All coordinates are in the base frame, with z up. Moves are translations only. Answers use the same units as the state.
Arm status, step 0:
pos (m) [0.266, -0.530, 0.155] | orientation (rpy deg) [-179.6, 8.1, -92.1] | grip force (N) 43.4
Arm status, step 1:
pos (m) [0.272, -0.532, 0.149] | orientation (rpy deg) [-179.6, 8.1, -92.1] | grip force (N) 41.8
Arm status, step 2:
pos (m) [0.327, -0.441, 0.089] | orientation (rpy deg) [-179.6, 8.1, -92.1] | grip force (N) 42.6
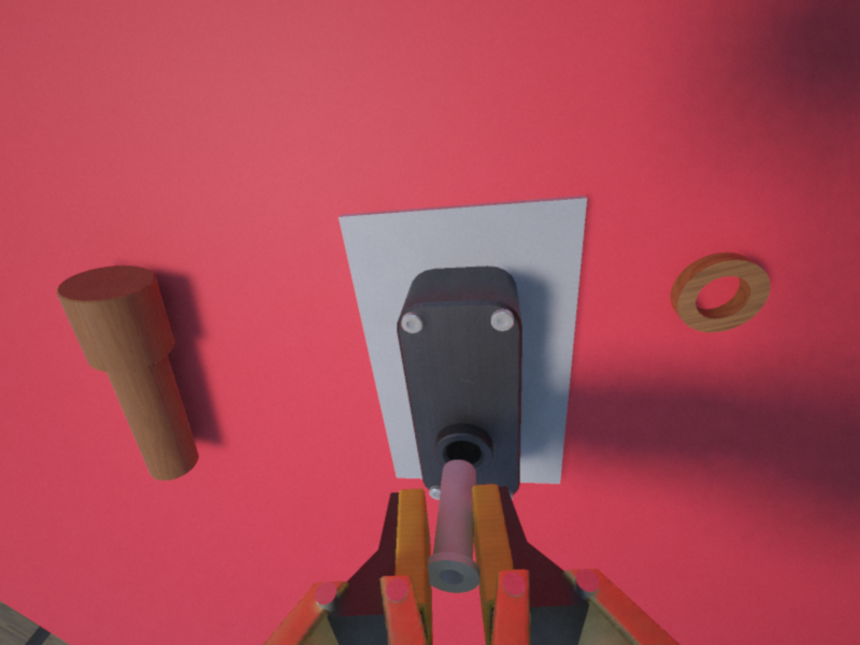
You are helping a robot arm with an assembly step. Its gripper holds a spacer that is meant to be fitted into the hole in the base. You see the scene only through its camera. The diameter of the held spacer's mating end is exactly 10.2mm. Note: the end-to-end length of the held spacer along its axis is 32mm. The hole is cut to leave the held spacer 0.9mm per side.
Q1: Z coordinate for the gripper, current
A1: 0.089 m
